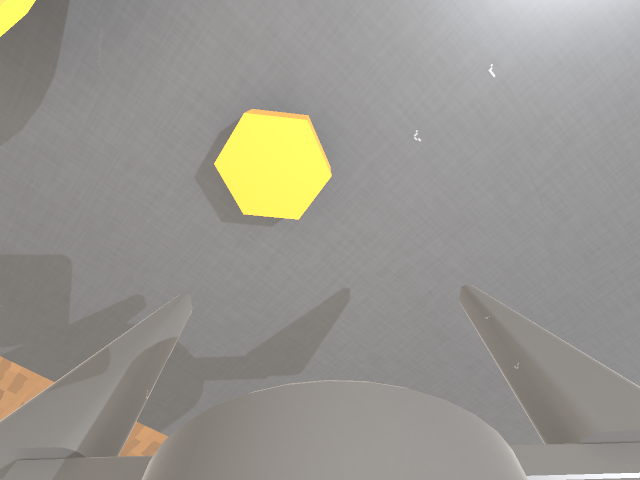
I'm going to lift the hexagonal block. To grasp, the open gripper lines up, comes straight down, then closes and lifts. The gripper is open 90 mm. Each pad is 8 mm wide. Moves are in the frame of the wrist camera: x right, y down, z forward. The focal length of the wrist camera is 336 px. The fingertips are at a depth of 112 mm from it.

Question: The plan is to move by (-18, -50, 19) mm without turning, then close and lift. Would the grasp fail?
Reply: No

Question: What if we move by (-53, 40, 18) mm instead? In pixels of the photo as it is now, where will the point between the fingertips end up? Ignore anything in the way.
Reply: (186, 394)

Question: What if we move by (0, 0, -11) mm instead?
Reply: (325, 304)

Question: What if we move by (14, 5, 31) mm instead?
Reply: (356, 295)

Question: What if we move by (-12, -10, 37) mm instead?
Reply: (297, 261)

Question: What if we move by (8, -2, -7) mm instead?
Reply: (349, 293)

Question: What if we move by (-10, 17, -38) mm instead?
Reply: (280, 404)
